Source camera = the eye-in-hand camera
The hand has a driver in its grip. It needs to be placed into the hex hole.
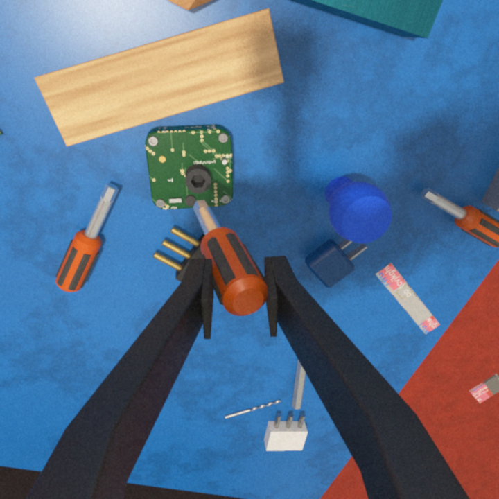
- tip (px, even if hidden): (200, 206)
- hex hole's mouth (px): (198, 181)
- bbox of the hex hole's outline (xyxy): [191, 175, 205, 187]
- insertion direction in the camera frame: [-0.14, -0.46, 0.88]
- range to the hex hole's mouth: 27.5 cm
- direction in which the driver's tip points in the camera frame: [-0.30, -0.50, 0.81]
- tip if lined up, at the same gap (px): (200, 207)
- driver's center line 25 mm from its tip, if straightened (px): (202, 225)
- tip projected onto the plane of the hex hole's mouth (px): (198, 180)
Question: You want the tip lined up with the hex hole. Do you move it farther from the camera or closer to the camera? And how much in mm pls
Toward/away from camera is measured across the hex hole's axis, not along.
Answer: 0.9 mm farther
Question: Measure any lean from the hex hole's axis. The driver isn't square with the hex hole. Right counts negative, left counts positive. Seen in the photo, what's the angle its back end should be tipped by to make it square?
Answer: 10°
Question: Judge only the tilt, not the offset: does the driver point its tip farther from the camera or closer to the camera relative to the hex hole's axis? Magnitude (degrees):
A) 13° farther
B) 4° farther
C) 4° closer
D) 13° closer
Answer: C
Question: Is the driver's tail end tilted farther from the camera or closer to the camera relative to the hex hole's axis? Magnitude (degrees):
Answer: 4° farther
